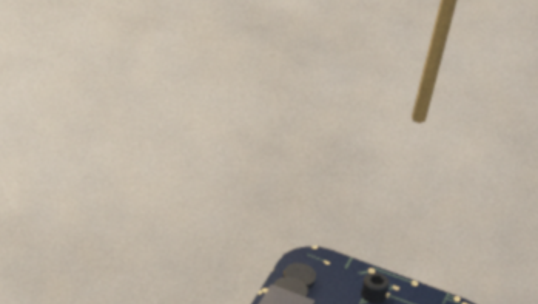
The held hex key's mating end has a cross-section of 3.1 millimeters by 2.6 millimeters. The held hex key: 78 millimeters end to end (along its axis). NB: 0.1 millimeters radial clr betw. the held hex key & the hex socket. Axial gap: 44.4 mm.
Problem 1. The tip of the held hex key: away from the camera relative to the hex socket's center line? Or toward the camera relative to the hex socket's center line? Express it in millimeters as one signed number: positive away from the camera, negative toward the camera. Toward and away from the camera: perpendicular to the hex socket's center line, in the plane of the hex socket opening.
0.0
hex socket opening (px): (377, 280)
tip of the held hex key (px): (418, 119)
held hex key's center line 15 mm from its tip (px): (434, 55)
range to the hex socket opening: 29.3 cm
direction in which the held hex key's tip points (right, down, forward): [-0.08, 0.69, 0.72]
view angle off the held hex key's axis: 54.2°
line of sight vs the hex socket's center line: 47.1°
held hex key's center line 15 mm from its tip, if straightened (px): (434, 55)
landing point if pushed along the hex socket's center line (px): (377, 280)
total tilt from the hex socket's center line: 0.0°
